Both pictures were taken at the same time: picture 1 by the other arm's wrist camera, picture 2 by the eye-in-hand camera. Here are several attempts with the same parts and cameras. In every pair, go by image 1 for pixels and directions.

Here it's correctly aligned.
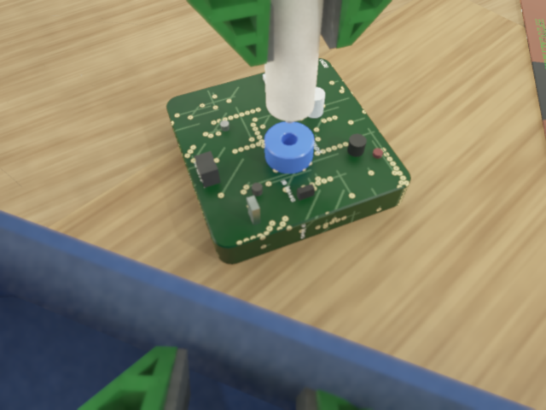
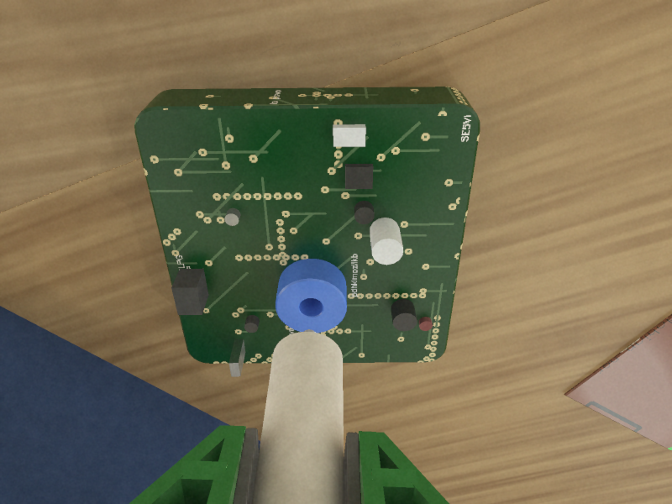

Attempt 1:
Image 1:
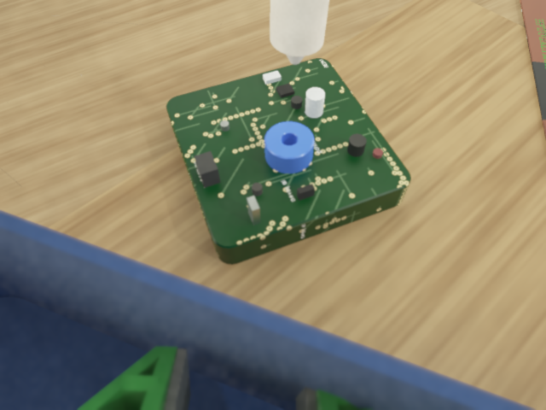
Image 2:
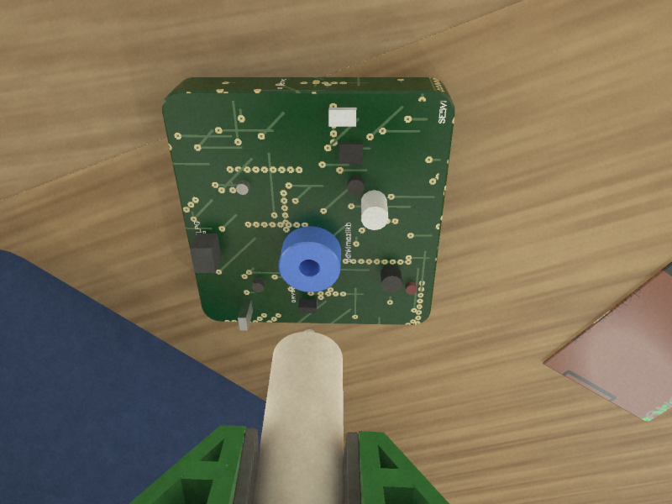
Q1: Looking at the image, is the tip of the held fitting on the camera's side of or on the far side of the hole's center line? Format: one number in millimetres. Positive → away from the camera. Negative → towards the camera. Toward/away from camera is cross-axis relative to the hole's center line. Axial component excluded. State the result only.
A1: 4
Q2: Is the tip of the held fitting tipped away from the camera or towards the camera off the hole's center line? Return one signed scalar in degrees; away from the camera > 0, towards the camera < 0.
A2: -0.5
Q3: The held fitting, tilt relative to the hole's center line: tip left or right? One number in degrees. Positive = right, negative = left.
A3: -2.0
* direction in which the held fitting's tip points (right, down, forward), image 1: [-0.02, 0.55, 0.83]

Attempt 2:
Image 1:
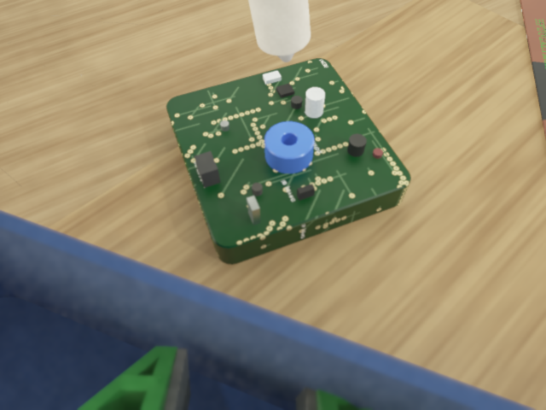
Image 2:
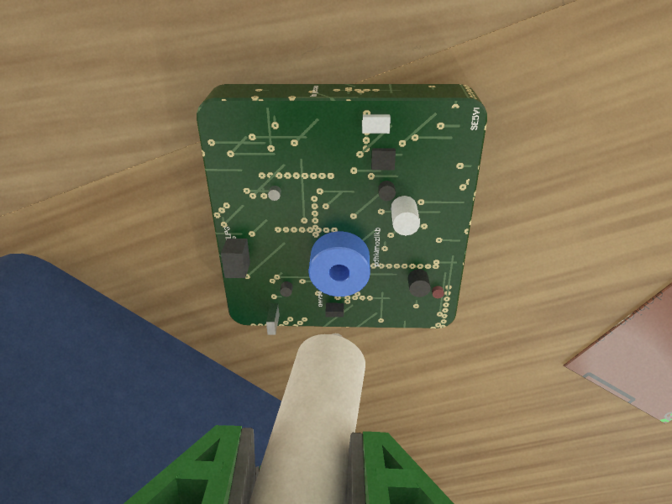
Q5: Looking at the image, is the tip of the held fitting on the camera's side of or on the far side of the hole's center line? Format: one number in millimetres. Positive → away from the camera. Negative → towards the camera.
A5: 4
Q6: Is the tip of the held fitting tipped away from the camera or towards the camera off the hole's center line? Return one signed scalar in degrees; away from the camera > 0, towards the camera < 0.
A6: 1.9
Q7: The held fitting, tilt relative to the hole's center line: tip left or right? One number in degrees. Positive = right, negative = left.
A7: 7.2
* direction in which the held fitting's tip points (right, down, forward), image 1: [0.14, 0.52, 0.84]
